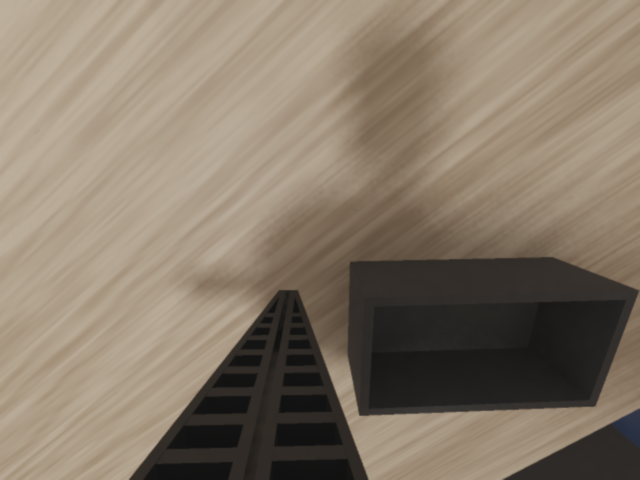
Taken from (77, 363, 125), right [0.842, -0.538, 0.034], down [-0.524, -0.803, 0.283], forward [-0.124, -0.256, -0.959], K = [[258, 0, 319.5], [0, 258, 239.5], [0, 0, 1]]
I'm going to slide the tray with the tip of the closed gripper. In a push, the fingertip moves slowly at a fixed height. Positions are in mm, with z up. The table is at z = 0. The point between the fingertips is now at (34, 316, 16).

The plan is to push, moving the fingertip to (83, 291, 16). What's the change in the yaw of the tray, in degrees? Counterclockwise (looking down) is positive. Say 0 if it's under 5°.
-10

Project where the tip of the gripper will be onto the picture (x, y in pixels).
(404, 289)
